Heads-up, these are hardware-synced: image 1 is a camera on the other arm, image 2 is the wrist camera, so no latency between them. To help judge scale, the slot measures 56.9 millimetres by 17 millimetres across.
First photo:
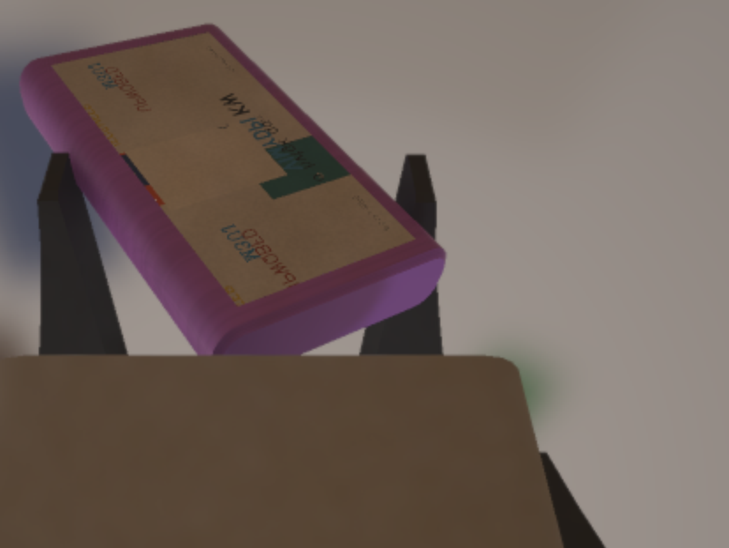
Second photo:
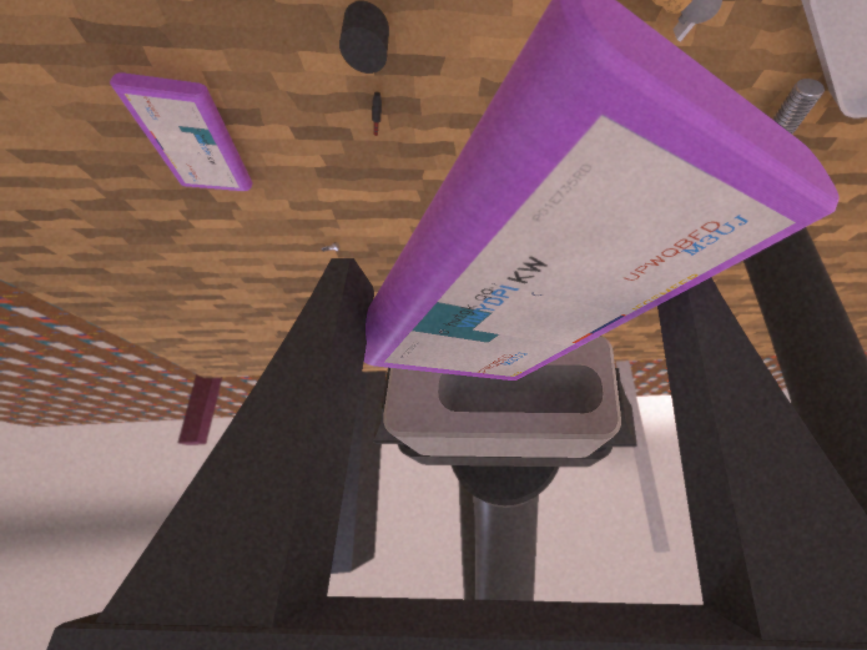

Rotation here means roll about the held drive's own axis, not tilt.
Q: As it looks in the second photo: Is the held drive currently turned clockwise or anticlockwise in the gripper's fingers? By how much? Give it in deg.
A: 6 degrees anticlockwise
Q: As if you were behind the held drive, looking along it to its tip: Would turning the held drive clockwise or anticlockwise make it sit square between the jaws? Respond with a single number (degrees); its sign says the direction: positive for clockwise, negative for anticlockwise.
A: +6
